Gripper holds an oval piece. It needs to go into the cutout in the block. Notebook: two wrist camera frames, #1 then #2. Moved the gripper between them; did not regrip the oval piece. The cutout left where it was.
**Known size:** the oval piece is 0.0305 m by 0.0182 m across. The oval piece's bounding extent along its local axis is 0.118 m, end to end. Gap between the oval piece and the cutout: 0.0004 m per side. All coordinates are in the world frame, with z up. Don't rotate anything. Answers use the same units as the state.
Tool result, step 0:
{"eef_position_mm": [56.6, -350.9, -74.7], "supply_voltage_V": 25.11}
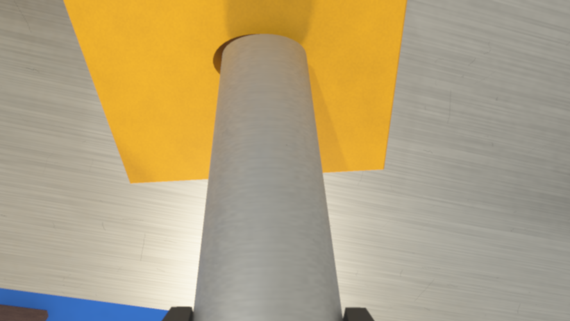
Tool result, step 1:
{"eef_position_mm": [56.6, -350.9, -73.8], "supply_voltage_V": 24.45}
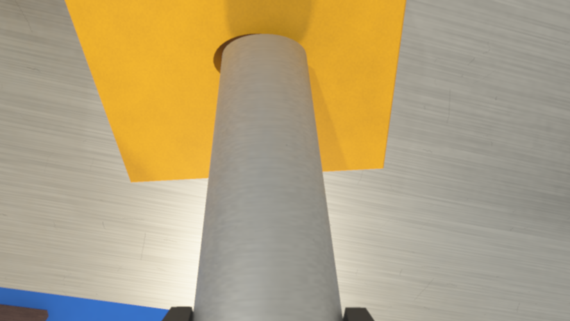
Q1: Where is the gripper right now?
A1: [56.6, -350.9, -73.8]
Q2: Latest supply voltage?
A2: 24.45 V
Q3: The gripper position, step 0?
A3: [56.6, -350.9, -74.7]
